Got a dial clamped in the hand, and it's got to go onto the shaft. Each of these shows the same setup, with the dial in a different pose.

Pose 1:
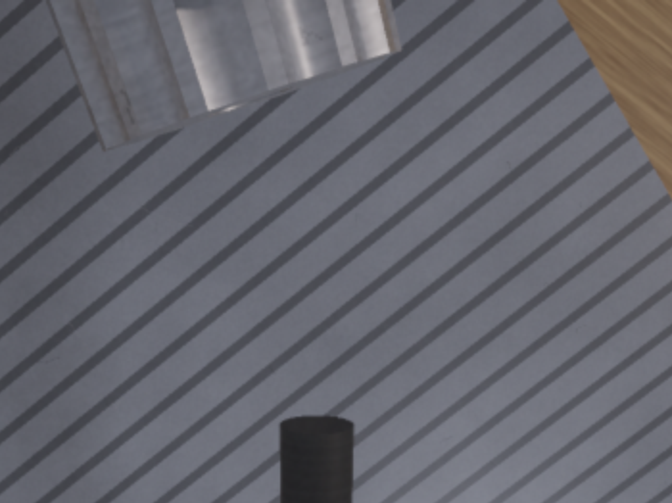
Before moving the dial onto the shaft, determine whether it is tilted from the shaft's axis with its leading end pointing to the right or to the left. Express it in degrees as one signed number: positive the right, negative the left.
17.3
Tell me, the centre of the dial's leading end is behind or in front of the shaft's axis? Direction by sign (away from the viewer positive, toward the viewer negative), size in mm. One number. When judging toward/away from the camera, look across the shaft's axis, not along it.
-6.6
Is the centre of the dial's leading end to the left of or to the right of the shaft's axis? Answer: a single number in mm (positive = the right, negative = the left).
-7.0
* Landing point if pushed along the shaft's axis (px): [255, 439]

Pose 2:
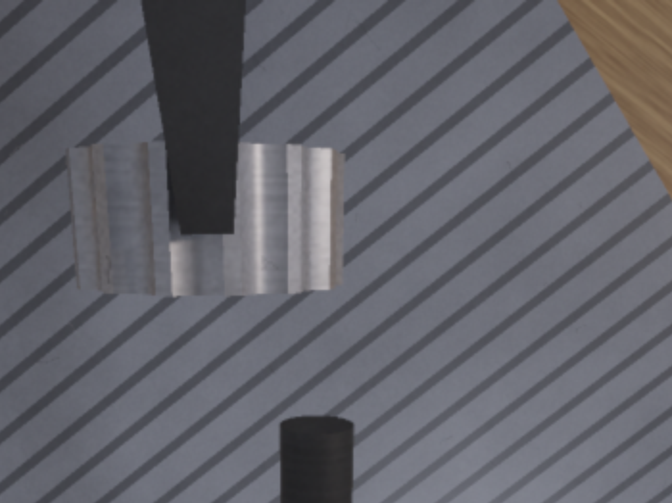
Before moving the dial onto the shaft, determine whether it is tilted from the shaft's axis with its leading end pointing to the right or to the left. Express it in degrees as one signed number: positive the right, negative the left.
0.0
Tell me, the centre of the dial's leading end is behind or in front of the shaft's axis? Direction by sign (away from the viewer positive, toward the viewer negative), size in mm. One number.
3.4
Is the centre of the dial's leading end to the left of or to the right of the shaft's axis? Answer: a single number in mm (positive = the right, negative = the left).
-12.1
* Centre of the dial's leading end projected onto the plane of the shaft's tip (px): [215, 418]

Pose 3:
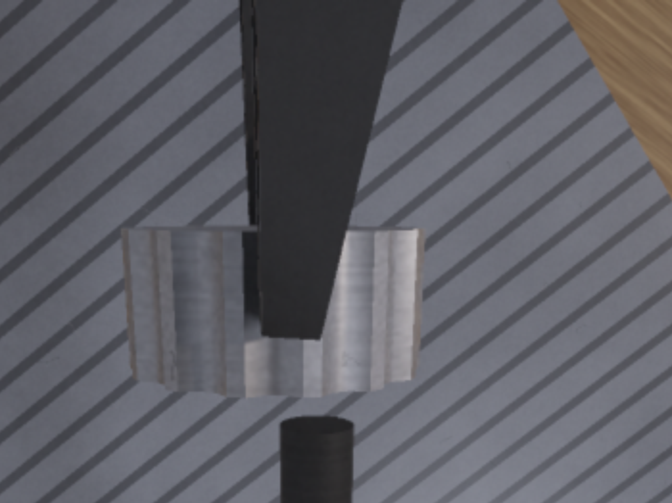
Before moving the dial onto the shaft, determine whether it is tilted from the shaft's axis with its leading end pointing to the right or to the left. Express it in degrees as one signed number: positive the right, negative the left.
0.0
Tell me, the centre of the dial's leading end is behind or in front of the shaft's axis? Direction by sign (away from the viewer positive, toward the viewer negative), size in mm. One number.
-7.6
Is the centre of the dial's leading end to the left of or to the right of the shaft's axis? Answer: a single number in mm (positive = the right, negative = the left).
-4.6
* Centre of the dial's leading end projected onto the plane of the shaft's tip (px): [275, 442]

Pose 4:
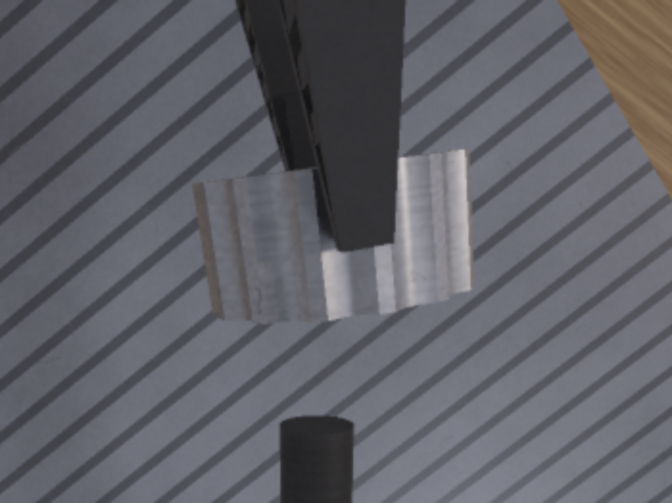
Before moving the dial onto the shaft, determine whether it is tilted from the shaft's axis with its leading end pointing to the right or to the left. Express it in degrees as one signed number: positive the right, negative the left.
6.8
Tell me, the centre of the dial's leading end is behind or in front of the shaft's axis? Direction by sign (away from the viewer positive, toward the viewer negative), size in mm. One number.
2.7
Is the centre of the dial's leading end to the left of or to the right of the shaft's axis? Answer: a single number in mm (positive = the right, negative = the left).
2.8
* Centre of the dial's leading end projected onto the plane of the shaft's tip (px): [340, 418]

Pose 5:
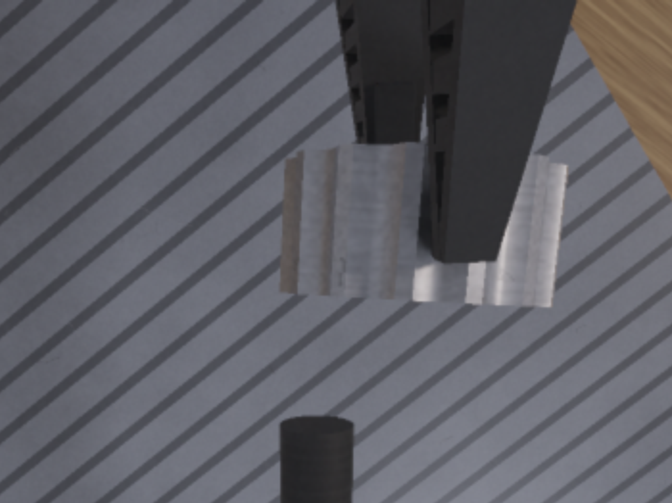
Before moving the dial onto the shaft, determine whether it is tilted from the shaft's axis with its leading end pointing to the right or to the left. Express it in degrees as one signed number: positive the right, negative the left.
-2.4
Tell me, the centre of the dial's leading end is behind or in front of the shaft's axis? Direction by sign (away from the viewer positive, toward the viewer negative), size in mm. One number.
1.1
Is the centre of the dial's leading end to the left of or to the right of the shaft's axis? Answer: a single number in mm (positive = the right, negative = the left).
10.7
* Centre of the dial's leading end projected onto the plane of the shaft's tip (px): [407, 424]

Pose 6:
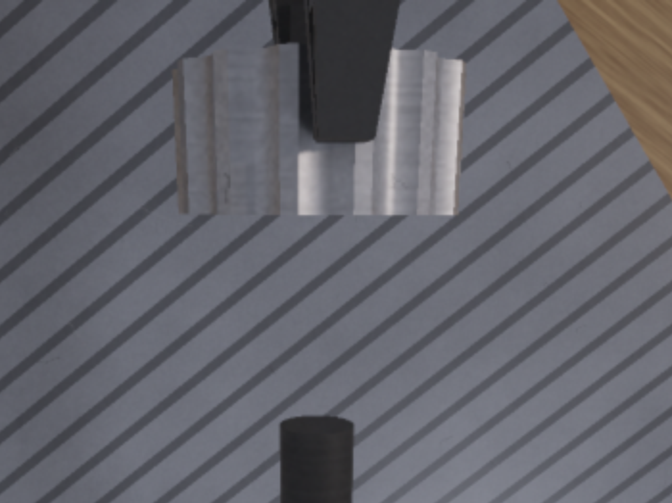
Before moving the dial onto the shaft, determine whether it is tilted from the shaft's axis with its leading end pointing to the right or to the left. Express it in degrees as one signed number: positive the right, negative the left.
0.0
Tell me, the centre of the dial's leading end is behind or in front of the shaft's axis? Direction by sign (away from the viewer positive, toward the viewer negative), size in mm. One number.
0.0
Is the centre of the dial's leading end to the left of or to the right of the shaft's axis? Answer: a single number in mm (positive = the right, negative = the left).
0.0
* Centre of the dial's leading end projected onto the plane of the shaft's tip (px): [316, 424]

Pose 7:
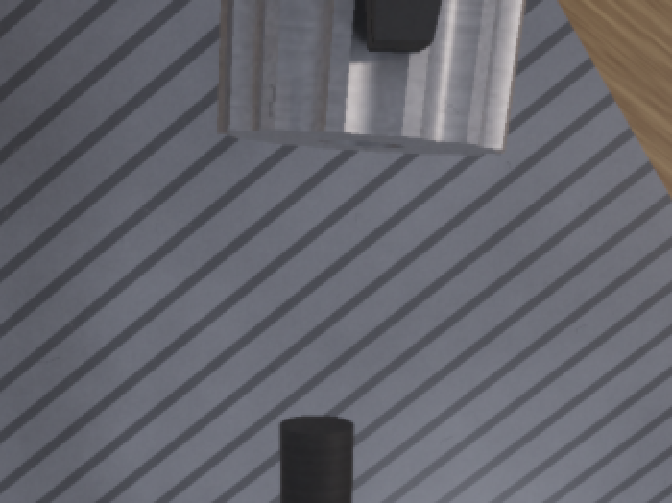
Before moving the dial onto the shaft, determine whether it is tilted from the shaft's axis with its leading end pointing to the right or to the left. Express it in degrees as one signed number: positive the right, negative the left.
-3.7
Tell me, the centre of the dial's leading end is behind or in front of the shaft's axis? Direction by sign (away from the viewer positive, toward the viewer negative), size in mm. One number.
-0.4
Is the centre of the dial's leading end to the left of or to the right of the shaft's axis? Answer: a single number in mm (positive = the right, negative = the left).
4.4
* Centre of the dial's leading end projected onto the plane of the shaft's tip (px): [354, 425]

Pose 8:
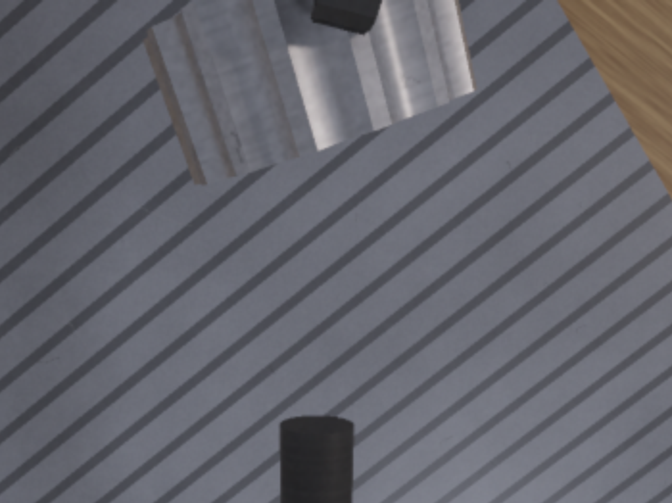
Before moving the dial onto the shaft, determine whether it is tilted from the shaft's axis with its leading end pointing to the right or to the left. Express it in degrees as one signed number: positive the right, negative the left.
17.9
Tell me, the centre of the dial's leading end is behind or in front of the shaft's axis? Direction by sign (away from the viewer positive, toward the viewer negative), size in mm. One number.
-2.1
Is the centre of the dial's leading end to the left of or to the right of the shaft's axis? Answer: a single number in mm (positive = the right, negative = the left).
1.4
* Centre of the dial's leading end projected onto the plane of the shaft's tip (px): [328, 429]
